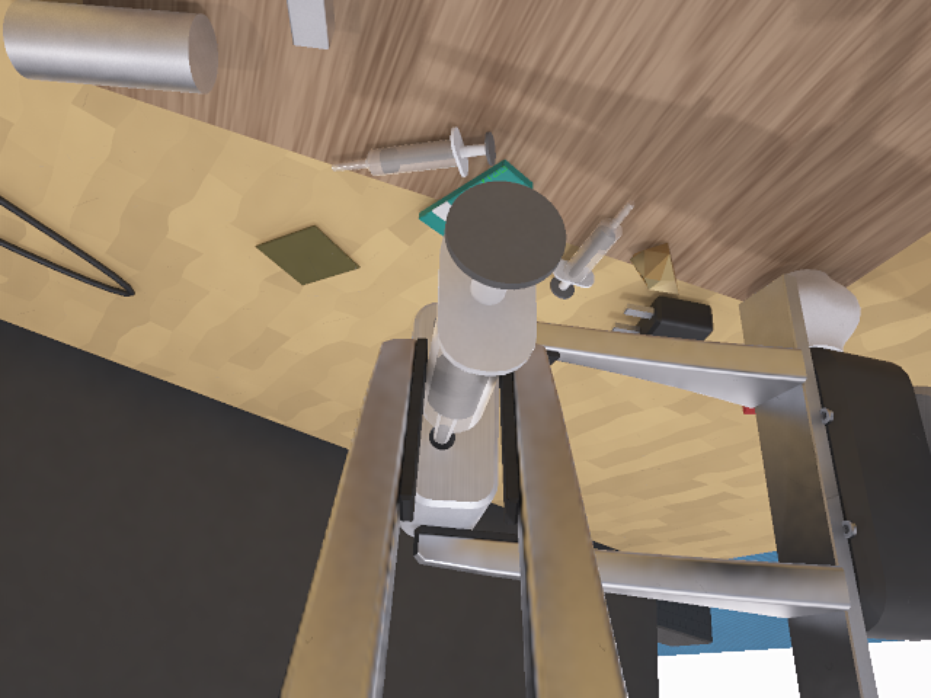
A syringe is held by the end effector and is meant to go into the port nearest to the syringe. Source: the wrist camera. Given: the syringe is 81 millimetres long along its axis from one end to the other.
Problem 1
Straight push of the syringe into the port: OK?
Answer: Yes. It's lined up and straight, so slide it straight in.

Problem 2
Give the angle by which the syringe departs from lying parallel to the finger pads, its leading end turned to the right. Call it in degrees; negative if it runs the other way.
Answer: -6.7
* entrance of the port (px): x=442, y=437
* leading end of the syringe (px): x=441, y=436
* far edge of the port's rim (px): x=445, y=425
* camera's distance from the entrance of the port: 16.8 cm
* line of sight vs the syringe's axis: 19.4°

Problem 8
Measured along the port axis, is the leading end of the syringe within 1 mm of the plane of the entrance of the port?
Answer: yes
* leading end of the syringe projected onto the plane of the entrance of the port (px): x=441, y=436
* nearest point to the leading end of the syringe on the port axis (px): x=442, y=436
